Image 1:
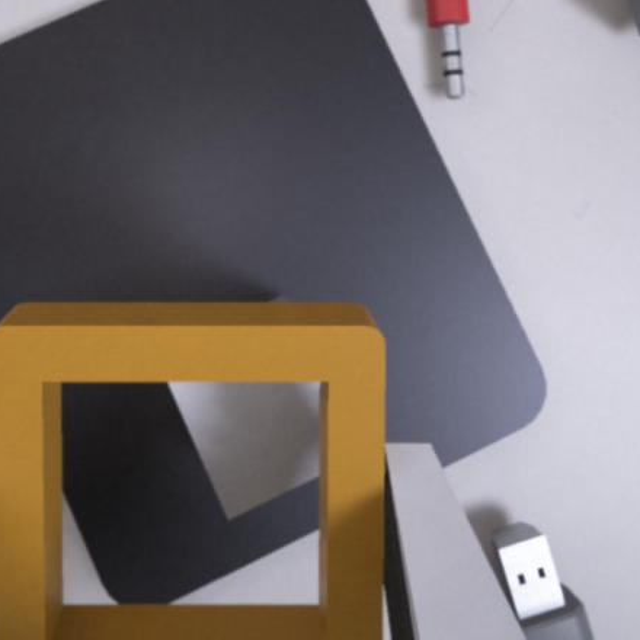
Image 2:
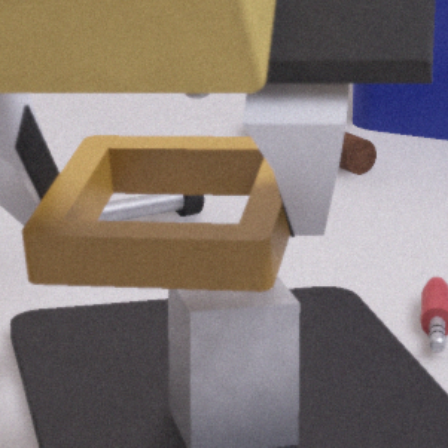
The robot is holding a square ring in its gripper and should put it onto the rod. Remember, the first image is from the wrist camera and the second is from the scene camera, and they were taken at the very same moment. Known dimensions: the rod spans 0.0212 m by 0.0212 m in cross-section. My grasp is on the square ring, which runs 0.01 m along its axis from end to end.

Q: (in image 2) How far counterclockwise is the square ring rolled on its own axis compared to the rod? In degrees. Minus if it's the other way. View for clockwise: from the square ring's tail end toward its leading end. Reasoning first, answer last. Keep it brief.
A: Across its leading end, its midline runs from (60, 229) to (291, 234)
Matched to the rod, that would run from (56, 251) to (287, 212)
So it's rolled about 24° clockwise
Answer: -24
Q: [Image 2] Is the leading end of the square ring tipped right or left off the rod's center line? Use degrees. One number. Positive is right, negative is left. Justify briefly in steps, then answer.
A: Leading end at (173, 231)
10 mm back along its center line: (169, 184)
If it were straight, that would be at (173, 181)
The difference has a component of 3.8 px left
At about 5.27 px/mm, that's 3.8 / 5.27 = 0.7 mm
Its tail end leans asin(0.7 / 10) = 4° that way, so its leading end points right
Answer: +4
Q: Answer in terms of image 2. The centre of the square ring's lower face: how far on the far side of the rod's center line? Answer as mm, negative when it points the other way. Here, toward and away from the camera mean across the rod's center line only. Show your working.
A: Image 2: leading end at (173, 231), rod at (231, 288)
Image 1: leading end at (190, 479), rod at (265, 416)
Let g be the gap along the axis, d the offset away from image 2's camera, and s the offset to the right in image 2
s ≈ -11.2 mm
In image 2 it looks 10.7 mm out along the axis: 0.94 g + 0.35 d + 0.01 s = 10.7
In image 1 it looks 4.3 mm out along the axis: 0.24 g - 0.97 d + 0.09 s = 4.3
Solving: g = 12.4 mm, d = -2.4 mm
Answer: -2.4
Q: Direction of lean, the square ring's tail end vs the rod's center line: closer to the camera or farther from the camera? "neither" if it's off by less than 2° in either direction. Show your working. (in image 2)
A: If it were straight, the square ring would be seen about 72° from end-on
It's seen about 64° from end-on
Its tail end leans 72 - 64 = 8° closer to the camera, so its leading end points farther from the camera
Answer: Closer
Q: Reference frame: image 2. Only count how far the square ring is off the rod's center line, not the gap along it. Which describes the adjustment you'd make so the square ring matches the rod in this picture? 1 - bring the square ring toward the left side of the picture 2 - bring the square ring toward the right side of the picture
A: 2
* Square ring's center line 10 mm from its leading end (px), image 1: (185, 520)
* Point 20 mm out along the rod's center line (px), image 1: (278, 457)
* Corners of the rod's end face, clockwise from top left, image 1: (166, 379), (301, 315), (364, 453), (228, 520)
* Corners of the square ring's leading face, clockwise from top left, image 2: (91, 179), (307, 183), (272, 293), (24, 285)
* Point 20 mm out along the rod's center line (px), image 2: (231, 189)
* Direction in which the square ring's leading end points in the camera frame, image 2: [0.08, 0.94, 0.33]
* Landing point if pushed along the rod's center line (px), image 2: (174, 292)
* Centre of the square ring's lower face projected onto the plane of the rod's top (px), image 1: (191, 451)
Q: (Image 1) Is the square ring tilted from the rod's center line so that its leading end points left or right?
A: Right
